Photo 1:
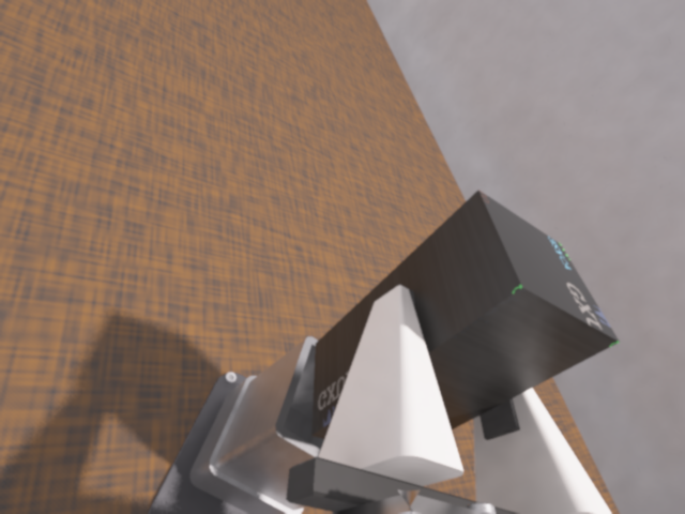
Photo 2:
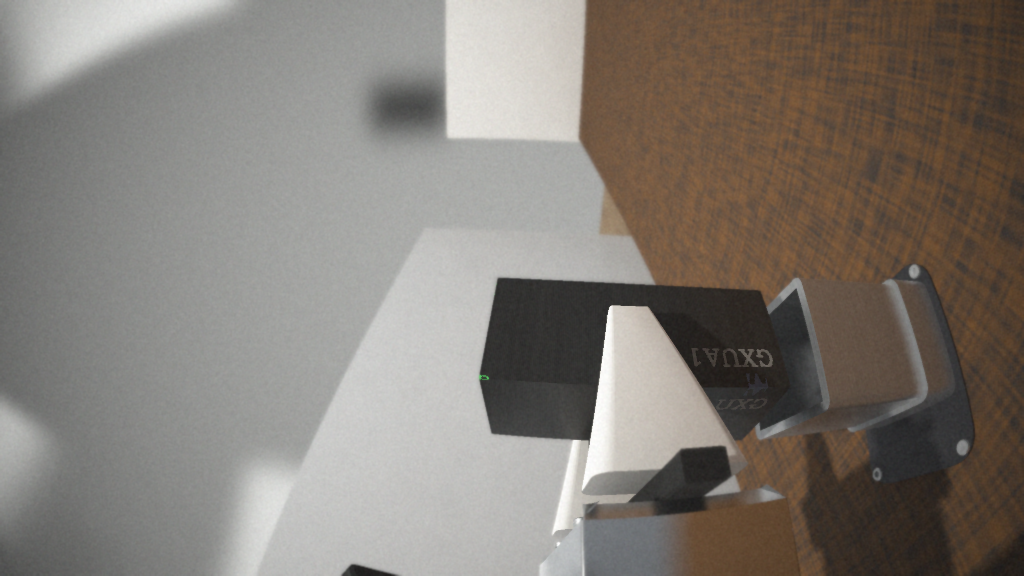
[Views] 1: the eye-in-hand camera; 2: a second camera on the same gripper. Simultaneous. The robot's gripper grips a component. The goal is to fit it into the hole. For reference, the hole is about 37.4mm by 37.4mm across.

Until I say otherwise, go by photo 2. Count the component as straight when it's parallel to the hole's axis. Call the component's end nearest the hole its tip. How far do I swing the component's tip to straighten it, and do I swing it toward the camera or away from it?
4.7°, away from the camera
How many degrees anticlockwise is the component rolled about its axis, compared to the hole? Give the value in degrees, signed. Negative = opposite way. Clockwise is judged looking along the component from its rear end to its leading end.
13.0
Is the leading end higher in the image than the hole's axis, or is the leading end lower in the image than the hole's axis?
lower
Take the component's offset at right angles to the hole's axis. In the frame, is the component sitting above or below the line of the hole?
Below
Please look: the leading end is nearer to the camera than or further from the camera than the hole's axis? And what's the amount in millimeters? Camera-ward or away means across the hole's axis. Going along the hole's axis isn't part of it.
0 mm
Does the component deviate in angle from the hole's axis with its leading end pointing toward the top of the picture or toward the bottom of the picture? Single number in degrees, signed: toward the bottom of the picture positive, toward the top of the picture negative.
1.3
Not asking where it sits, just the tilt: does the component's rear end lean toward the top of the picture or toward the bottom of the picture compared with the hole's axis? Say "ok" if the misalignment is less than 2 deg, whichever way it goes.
ok
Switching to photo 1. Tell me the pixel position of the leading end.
(354, 398)
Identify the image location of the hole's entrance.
(337, 406)
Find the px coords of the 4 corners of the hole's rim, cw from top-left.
(311, 343), (379, 389), (366, 476), (283, 427)
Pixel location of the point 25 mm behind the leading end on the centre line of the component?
(397, 367)
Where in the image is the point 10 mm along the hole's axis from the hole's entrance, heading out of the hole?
(353, 397)
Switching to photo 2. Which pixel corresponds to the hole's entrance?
(779, 364)
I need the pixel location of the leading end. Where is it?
(753, 367)
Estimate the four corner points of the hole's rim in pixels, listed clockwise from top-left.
(745, 336), (796, 287), (822, 401), (760, 430)
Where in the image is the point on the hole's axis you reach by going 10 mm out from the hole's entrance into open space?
(756, 364)
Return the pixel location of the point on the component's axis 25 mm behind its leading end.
(683, 367)
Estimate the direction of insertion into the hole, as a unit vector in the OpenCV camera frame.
[1.00, 0.04, -0.03]
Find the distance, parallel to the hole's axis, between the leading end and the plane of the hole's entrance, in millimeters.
11 mm
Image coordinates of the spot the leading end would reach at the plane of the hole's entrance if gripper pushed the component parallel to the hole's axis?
(780, 367)
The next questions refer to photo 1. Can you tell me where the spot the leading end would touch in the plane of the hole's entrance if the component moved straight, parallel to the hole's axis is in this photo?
(336, 408)
